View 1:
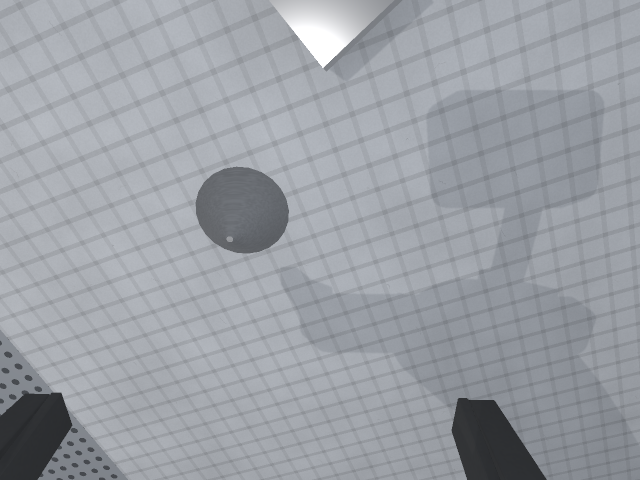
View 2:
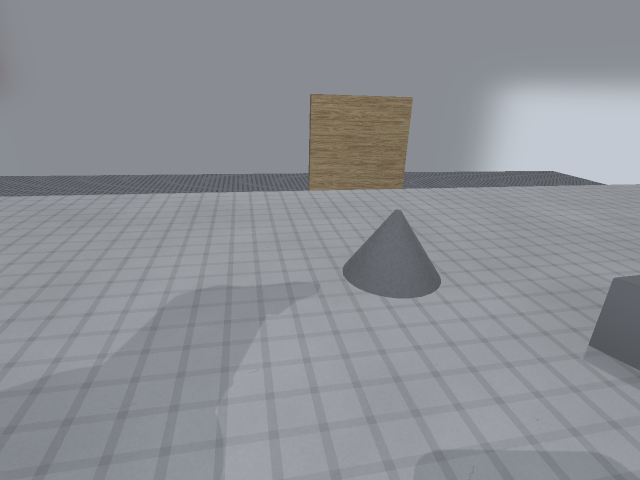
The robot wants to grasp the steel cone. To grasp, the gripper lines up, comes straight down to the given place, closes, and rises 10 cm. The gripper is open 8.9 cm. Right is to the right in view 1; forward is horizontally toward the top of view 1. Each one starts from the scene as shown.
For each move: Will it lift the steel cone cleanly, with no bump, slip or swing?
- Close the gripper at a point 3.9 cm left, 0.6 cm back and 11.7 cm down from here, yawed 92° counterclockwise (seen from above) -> No
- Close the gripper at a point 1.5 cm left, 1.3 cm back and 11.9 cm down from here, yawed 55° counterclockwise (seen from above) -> No
